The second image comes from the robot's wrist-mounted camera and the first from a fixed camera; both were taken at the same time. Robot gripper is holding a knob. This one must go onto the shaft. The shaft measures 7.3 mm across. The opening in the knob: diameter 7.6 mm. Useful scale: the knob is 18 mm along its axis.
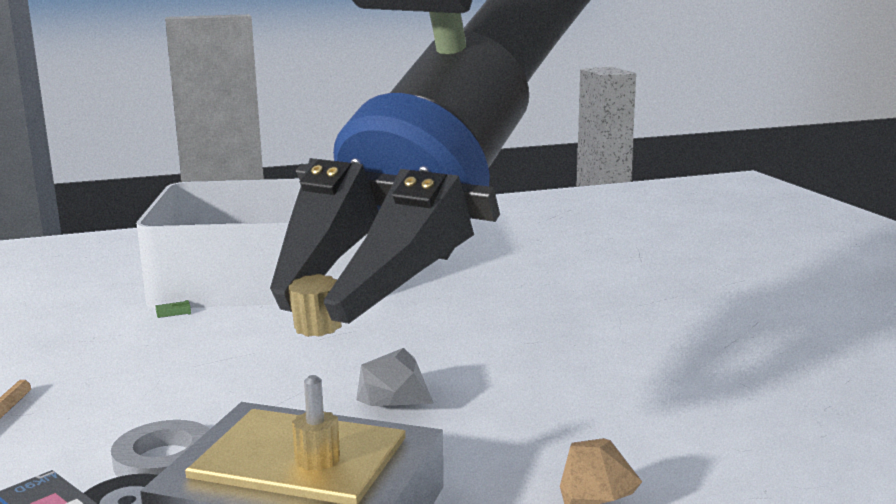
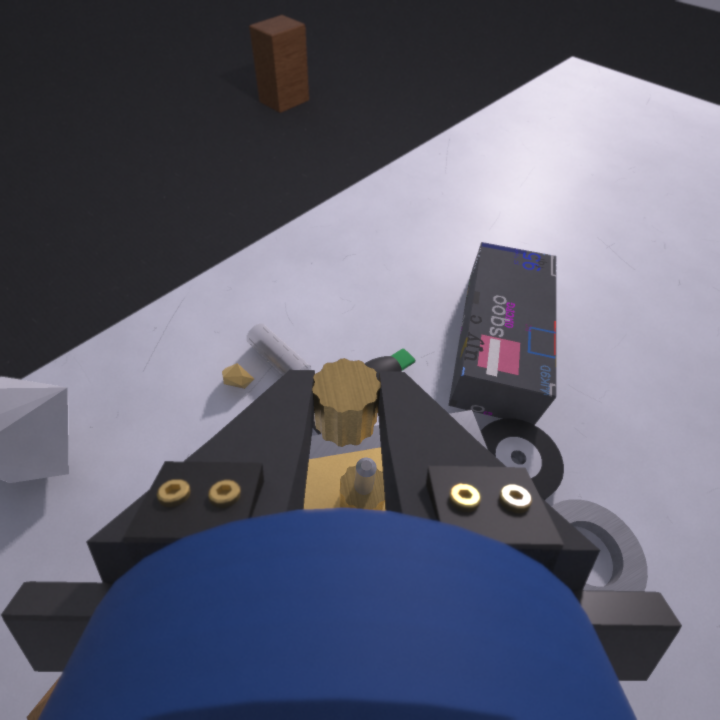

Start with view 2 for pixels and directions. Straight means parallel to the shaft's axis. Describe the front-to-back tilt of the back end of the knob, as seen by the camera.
Leaning away from the camera

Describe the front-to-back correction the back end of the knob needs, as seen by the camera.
Leaning toward the camera

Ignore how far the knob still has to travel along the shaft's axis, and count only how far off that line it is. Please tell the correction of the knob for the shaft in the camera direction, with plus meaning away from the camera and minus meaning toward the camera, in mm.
-3.6 mm
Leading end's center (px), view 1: [318, 325]
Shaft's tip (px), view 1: [312, 376]
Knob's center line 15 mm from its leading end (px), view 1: [314, 291]
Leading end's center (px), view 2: [345, 419]
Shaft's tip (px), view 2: [366, 465]
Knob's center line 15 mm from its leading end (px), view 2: [346, 390]
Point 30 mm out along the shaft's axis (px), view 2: [371, 425]
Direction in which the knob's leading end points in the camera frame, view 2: [-0.02, 0.65, 0.76]
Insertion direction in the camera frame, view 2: [-0.02, 0.57, 0.82]
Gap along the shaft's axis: 25.2 mm
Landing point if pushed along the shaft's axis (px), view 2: [344, 453]
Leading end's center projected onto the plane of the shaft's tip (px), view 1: [321, 384]
